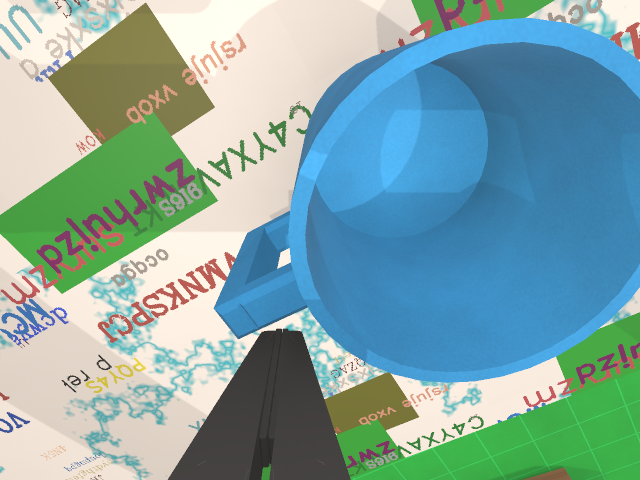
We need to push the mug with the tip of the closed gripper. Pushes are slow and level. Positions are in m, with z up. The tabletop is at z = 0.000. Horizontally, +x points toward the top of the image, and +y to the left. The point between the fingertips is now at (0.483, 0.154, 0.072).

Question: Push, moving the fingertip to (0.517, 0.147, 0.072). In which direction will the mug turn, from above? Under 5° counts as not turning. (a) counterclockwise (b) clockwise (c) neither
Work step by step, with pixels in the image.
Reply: The push goes from (283, 341) to (305, 231).
In the image, it goes mostly up.
The center of mass is at (402, 186). Projected to the push's height, it's at (431, 225).
The push's line passes left of the center of mass.
Pushing up, left of the center of mass, turns it clockwise.
Answer: b

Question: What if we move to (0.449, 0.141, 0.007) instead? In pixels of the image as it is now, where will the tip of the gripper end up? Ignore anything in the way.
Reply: (324, 307)

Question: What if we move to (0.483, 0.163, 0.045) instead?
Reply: (265, 291)
